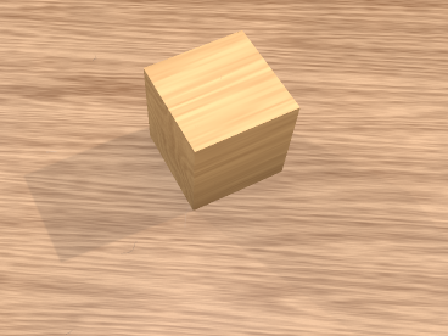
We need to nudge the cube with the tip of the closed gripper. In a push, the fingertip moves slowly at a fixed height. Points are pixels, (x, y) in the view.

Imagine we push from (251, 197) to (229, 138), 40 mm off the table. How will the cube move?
It slides along with almost no turn.
